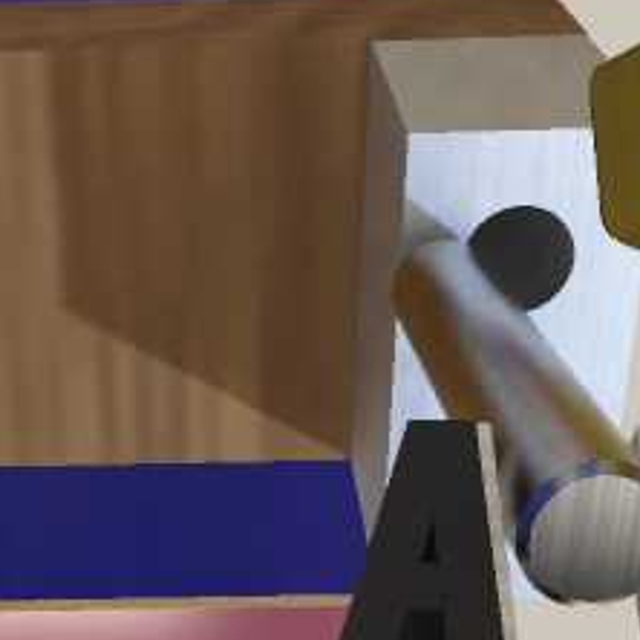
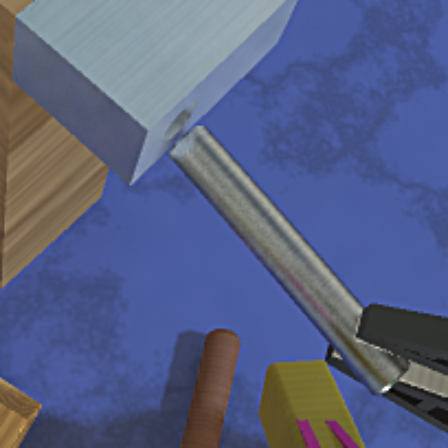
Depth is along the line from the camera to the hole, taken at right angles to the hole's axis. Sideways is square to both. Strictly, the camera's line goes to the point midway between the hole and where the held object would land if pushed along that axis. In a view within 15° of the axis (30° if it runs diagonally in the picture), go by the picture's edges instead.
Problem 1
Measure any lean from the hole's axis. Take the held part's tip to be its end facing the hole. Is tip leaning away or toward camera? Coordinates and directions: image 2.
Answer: away
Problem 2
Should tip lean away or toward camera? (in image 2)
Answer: toward
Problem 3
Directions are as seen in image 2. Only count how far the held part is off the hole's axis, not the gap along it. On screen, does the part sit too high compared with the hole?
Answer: No
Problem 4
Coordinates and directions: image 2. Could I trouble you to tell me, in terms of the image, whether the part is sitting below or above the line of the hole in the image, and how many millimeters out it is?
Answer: Below, 1.7 mm
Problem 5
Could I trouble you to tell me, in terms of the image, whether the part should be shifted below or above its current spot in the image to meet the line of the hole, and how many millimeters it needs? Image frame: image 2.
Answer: Above, 1.7 mm
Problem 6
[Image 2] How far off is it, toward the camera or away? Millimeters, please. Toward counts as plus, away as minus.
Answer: -6.5 mm
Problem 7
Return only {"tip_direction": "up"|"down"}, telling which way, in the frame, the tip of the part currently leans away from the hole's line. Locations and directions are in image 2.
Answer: {"tip_direction": "up"}
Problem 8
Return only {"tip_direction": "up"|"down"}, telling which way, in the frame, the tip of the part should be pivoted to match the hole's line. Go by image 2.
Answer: {"tip_direction": "down"}
